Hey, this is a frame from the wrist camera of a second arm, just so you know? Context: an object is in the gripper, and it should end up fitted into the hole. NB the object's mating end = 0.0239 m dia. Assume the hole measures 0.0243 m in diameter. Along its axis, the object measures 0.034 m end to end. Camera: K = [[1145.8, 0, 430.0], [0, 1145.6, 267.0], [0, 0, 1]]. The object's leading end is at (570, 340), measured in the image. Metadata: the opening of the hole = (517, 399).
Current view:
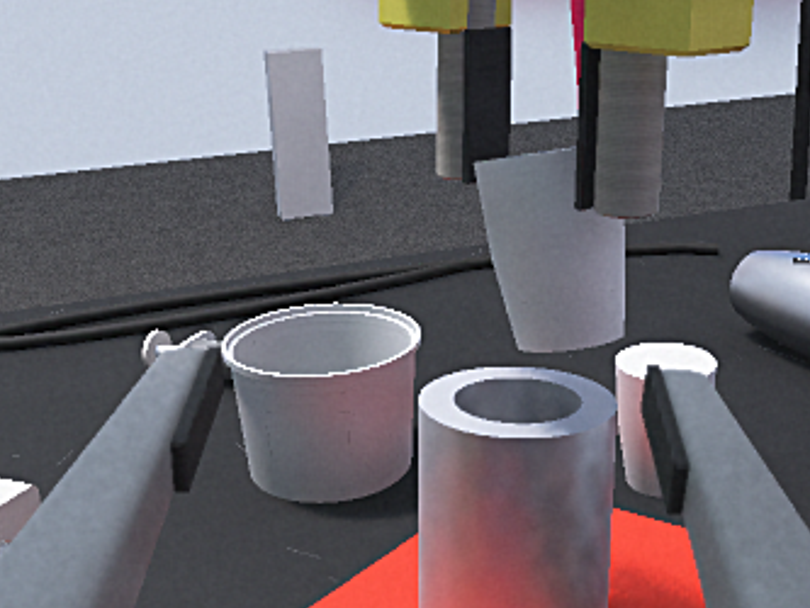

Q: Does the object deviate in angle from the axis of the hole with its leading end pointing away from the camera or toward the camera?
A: Toward
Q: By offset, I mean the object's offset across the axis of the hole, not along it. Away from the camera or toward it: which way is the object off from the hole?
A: toward
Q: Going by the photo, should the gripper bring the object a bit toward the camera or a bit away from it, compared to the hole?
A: A bit away from the camera, 6.8 mm.
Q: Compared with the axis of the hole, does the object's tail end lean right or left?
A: Left
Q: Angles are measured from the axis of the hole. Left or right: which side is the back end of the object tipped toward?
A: Left
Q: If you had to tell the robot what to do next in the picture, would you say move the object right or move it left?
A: I'd say move it left.
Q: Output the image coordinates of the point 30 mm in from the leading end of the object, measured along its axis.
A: (547, 174)
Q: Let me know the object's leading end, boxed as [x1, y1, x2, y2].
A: [518, 329, 624, 352]
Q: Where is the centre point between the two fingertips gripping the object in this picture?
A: (539, 192)
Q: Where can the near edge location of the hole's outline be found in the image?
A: (515, 423)
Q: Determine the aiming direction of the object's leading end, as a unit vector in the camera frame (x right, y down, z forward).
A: [0.15, 0.98, 0.10]
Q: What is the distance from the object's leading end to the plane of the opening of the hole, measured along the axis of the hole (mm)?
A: 14.2 mm
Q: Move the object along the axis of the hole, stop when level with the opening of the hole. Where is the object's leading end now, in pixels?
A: (568, 414)
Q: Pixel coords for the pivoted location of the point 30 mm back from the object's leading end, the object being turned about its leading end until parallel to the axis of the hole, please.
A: (576, 174)
